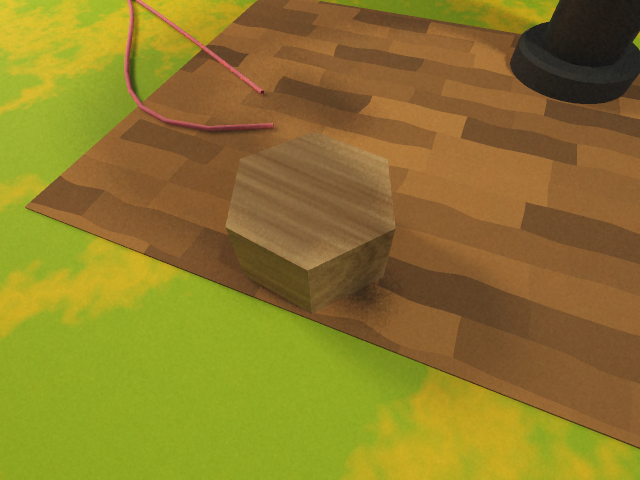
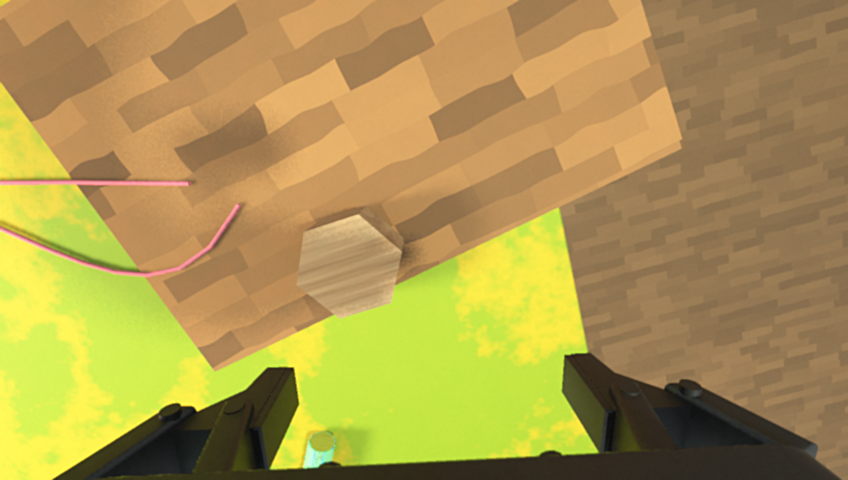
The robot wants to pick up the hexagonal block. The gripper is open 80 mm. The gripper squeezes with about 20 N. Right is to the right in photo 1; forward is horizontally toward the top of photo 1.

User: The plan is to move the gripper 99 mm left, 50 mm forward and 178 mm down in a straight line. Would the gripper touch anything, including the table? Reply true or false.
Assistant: true
